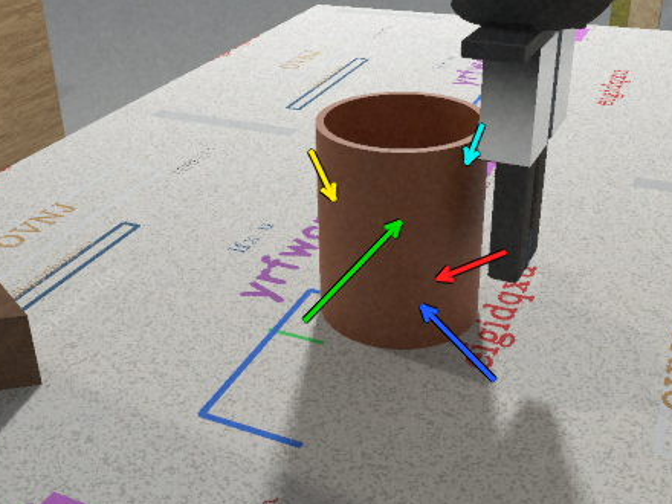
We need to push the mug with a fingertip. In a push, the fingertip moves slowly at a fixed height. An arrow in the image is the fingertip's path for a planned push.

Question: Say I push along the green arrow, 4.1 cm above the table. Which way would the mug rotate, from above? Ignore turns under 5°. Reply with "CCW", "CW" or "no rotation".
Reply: no rotation
